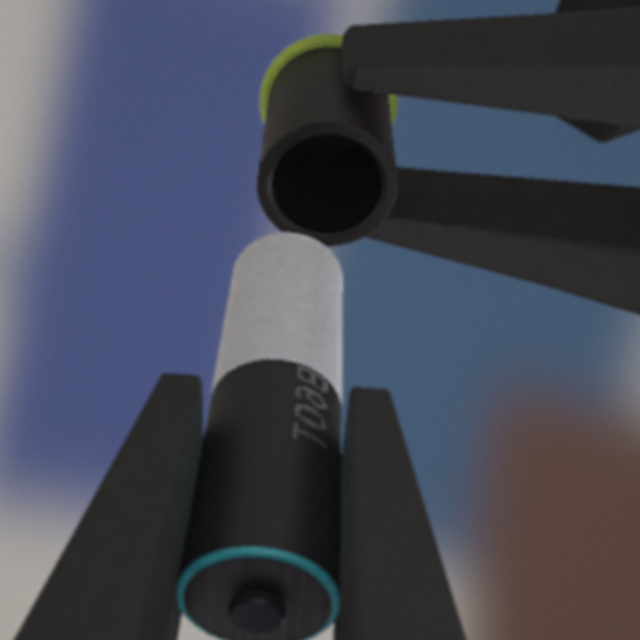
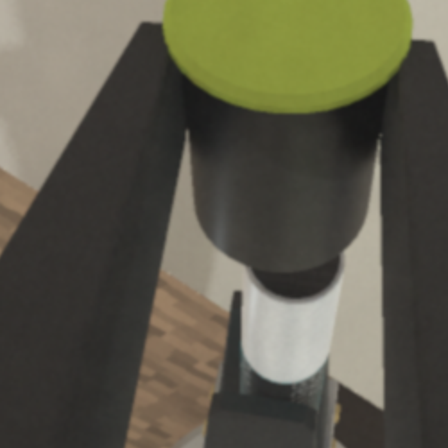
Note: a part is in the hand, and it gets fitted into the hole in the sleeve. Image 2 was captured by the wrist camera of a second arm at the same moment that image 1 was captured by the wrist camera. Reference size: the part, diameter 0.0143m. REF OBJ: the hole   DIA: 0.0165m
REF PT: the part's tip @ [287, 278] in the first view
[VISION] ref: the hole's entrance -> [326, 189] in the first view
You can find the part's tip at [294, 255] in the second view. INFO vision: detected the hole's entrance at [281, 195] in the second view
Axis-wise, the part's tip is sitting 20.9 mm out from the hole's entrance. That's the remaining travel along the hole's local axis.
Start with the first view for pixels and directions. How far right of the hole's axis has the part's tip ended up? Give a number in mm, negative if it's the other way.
-4.8
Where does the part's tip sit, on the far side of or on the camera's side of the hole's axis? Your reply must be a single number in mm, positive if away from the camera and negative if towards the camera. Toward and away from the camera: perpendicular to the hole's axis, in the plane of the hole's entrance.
+1.5
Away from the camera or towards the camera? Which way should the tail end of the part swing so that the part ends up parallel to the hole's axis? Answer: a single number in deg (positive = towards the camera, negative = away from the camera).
-1
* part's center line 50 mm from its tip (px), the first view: [257, 605]
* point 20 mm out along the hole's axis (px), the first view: [325, 266]
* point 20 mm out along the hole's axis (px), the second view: [278, 281]
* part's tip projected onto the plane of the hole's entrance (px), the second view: [300, 164]
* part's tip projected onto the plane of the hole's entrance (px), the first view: [293, 196]
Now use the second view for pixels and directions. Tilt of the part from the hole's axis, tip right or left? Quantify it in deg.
right, 1°
